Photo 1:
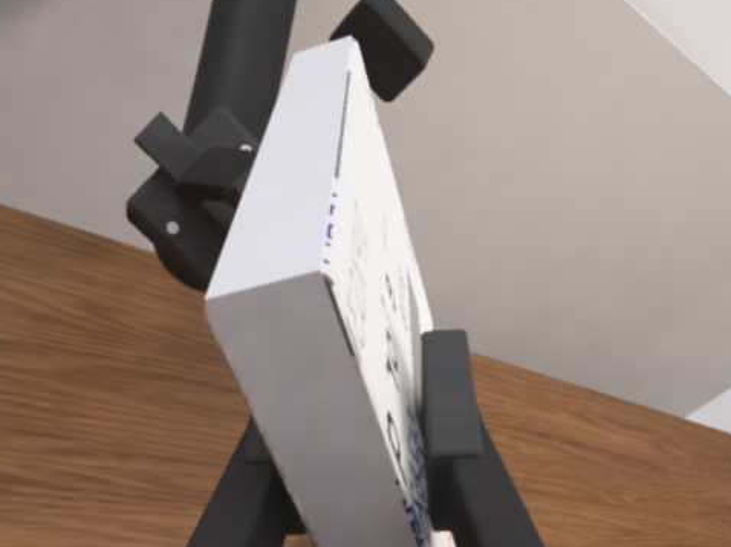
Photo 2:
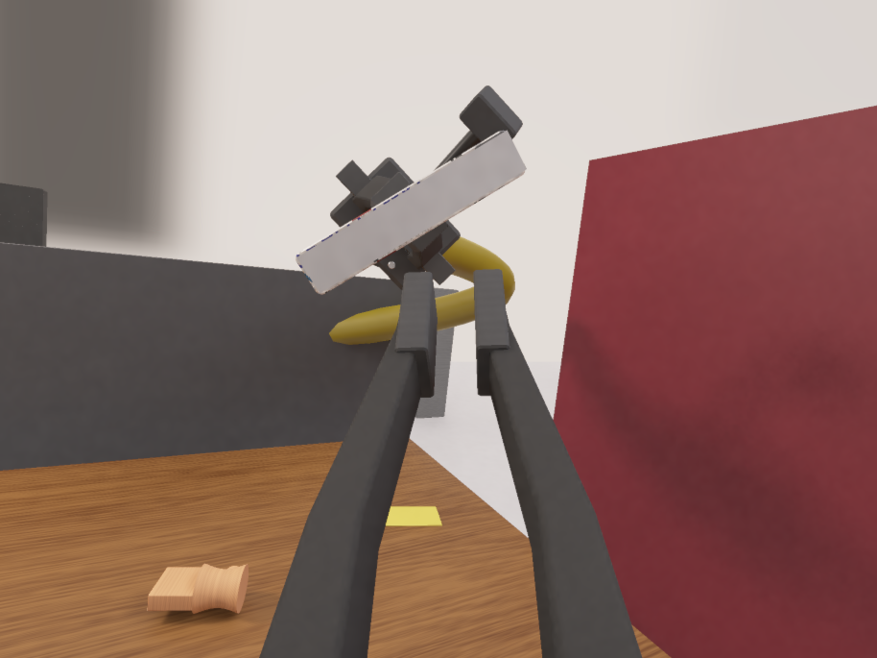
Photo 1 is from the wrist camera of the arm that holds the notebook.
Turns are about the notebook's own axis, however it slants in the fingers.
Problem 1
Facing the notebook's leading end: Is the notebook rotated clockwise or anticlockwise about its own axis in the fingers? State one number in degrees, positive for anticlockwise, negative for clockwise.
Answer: -13
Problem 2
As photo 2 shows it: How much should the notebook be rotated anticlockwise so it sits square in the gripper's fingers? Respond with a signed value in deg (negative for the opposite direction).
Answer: 13
